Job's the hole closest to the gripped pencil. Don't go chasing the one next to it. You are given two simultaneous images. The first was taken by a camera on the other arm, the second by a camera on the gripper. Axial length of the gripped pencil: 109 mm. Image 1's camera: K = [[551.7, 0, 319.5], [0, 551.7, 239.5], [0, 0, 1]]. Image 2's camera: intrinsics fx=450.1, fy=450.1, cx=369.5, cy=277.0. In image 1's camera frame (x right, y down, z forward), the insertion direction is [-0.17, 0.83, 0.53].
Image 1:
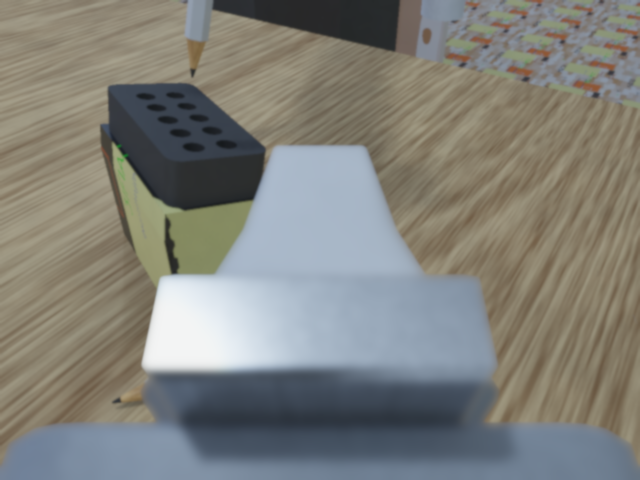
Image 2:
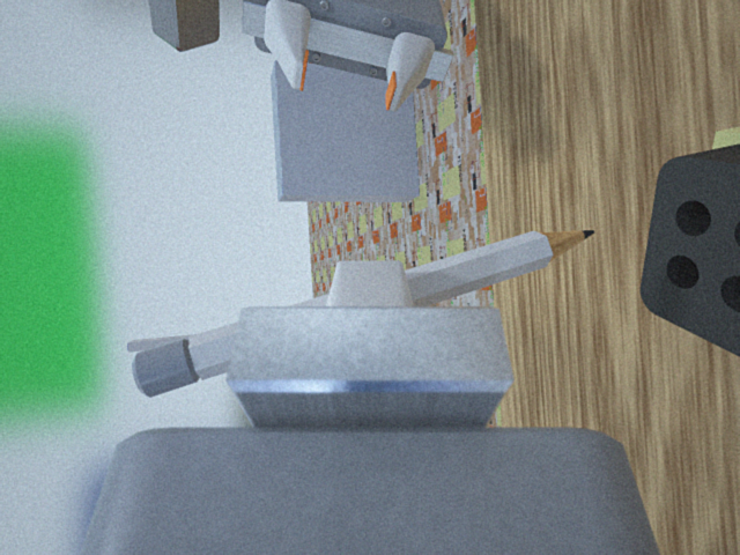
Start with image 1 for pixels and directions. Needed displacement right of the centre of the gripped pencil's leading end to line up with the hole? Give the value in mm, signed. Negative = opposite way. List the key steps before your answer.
Leading end at (192, 77), hole at (193, 147)
Gap along the axis ≈ 32.0 mm
Pushed straight in, it lands at (188, 148)
Its miss has a component of 4.8 px left
Scale that way ≈ 2.32 px/mm
Offset = 4.8 / 2.32 = 2.1 mm
Final answer: +2.1
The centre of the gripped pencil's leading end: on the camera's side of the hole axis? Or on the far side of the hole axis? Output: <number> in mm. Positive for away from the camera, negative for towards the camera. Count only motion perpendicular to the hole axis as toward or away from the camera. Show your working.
Image 1: leading end at (192, 77), hole at (193, 147)
Image 2: leading end at (593, 231), hole at (692, 218)
Let g be the gap along the axis, d the offset away from image 1's camera, and s the offset to the right in image 1
s ≈ -2.1 mm
In image 1 it looks 28.3 mm out along the axis: 0.91 g + 0.41 d = 28.3
In image 2 it looks -3.0 mm across the axis (down is positive): 0.79 d + 0.62 s = -3.0
Solving: g = 32.1 mm, d = -2.1 mm
Final answer: -2.1
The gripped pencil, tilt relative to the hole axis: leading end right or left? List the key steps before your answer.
Leading end at (192, 77)
20 mm back along its center line: (197, 27)
If it were straight, that would be at (194, 27)
The difference has a component of 3.1 px right
At about 2.63 px/mm, that's 3.1 / 2.63 = 1.2 mm
Its back end leans asin(1.2 / 20) = 3° that way, so its leading end points left
Final answer: left
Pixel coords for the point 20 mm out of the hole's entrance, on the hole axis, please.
(195, 104)
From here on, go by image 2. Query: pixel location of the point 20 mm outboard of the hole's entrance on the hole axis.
(633, 233)
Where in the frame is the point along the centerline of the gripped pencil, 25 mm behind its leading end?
(507, 259)
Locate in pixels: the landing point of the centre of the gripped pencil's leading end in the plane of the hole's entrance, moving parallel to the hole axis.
(690, 207)
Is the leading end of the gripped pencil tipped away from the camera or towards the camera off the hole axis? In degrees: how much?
2 deg towards
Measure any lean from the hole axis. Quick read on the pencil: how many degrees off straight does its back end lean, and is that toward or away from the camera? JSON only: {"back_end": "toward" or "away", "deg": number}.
{"back_end": "away", "deg": 2}
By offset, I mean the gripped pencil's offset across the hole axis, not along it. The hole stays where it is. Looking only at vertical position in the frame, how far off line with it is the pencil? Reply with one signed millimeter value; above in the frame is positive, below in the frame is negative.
+3.0 mm
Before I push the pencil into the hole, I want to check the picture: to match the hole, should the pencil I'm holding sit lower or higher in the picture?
lower
